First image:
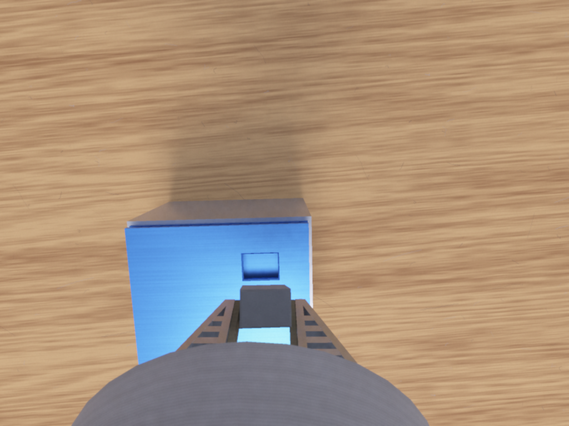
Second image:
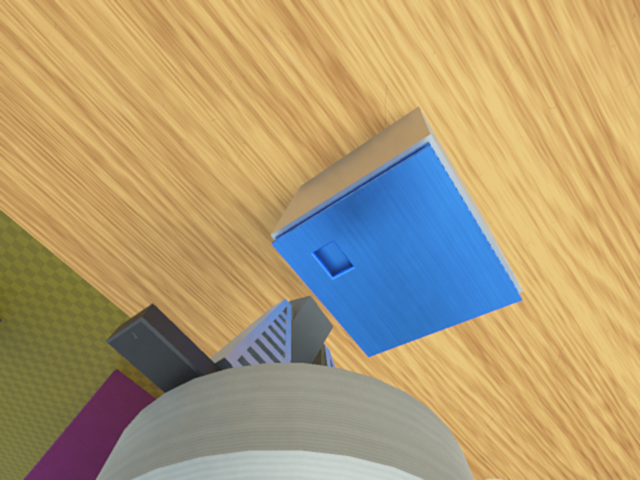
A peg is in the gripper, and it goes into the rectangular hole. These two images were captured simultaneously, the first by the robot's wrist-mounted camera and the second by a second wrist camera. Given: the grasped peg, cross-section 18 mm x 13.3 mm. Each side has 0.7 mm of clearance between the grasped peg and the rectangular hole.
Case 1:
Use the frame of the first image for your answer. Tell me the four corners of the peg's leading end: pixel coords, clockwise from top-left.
[243, 286], [282, 285], [283, 314], [243, 315]
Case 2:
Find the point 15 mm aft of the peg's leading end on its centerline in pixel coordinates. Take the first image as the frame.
[264, 304]
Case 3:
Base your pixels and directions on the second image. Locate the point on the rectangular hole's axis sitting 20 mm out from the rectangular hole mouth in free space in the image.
[327, 281]
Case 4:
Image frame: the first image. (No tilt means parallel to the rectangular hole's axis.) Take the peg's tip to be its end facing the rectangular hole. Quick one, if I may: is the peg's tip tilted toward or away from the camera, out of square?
Away
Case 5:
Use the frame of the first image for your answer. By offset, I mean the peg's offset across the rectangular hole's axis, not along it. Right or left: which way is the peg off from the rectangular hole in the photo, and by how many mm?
Right, 3.8 mm
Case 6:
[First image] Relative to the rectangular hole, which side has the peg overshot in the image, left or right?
Right
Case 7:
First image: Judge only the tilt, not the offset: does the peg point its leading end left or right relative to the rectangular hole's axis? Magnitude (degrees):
2° left
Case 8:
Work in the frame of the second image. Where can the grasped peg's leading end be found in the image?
[312, 312]
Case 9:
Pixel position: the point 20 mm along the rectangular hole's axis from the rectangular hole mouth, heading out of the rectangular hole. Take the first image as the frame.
[258, 279]
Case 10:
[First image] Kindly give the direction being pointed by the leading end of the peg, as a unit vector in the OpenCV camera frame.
[-0.08, 0.14, 0.99]
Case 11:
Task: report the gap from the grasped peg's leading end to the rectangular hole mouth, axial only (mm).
47.4
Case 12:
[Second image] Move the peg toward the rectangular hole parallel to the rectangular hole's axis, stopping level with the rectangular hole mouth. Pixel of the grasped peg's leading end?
[328, 255]
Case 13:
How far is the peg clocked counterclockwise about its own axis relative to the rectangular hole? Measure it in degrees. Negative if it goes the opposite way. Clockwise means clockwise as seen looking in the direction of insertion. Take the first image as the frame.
-1
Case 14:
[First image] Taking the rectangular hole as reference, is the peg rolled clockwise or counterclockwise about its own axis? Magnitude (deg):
1° clockwise
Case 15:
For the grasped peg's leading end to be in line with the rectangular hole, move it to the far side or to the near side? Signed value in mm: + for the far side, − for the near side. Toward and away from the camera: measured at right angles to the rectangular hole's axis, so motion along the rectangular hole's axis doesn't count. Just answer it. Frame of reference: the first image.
+1.1
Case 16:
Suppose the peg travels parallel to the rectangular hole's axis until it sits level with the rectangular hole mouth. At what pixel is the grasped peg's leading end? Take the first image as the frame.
[267, 265]
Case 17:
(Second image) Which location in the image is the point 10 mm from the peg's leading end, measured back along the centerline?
[301, 328]
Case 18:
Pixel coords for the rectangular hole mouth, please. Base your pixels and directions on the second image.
[333, 260]
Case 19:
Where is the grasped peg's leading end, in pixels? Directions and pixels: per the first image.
[263, 300]
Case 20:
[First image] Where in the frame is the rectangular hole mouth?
[260, 266]
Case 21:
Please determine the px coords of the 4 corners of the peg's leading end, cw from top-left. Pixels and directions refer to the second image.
[292, 300], [311, 295], [332, 324], [313, 327]
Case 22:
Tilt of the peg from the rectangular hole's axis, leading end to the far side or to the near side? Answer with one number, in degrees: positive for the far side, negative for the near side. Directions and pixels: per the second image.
-10
